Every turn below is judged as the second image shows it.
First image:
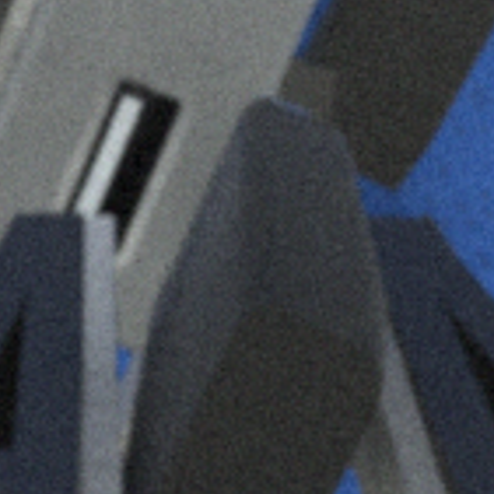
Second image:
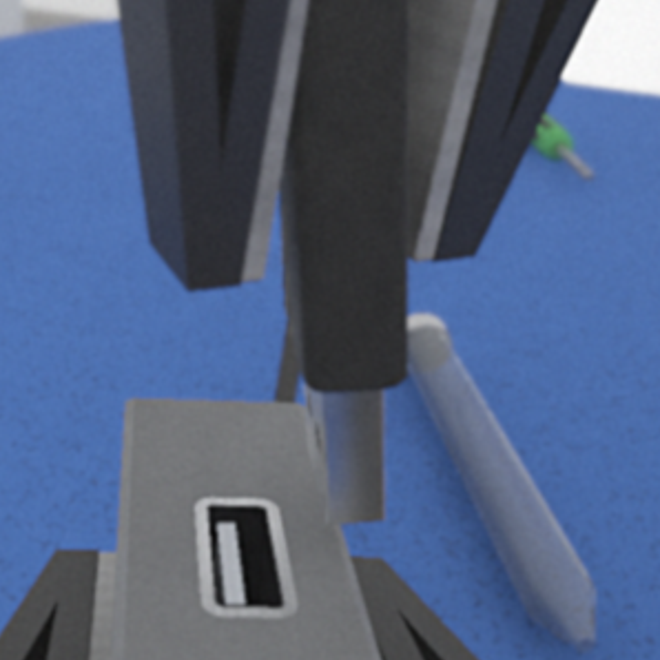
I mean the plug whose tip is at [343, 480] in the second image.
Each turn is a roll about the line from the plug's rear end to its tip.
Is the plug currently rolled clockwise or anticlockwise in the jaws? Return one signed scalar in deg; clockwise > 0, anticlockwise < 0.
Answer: 23
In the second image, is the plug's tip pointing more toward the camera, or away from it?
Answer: away
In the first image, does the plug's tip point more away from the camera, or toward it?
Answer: away
